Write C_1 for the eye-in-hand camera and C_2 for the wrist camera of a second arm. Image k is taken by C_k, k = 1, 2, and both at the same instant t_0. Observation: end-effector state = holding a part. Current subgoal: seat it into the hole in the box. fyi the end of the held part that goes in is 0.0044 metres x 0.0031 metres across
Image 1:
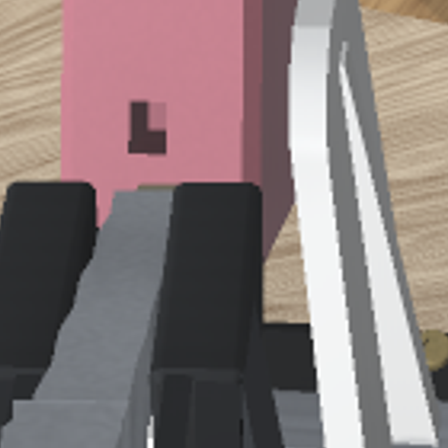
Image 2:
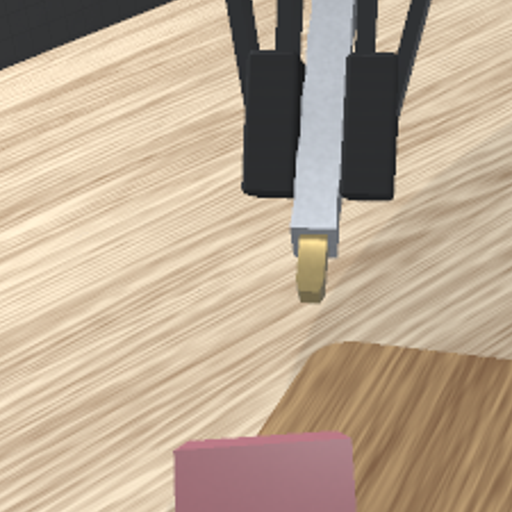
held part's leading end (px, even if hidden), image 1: (160, 207)
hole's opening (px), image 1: (147, 127)
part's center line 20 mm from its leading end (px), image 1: (127, 313)
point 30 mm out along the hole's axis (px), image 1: (44, 256)
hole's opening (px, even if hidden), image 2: (263, 469)
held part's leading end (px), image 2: (309, 297)
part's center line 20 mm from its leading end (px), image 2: (323, 142)
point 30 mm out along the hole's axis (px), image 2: (252, 224)
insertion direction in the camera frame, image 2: [0.03, 0.96, -0.29]
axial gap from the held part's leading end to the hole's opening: 20.4 mm
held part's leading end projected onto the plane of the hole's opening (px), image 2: (319, 467)
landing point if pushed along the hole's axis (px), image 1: (216, 125)
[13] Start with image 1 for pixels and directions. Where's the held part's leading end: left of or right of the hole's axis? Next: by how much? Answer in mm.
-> 6.2 mm right
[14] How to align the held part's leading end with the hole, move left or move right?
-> left
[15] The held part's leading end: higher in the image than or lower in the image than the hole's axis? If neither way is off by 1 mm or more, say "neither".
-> neither
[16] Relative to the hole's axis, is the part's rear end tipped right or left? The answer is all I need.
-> right
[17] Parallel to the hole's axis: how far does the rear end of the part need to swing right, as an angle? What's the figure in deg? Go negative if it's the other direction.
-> -8
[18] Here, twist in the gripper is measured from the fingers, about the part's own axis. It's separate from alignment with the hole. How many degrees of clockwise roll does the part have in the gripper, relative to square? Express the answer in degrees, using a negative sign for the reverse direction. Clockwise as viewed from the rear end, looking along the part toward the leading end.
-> 0
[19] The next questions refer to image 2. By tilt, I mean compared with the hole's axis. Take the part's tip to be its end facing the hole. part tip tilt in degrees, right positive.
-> -8
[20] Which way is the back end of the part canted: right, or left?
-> It's canted right.
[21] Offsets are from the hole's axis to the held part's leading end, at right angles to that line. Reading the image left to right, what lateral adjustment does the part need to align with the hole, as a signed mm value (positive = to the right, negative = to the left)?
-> -6.2 mm
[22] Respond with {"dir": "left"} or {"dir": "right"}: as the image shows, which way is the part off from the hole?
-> {"dir": "right"}
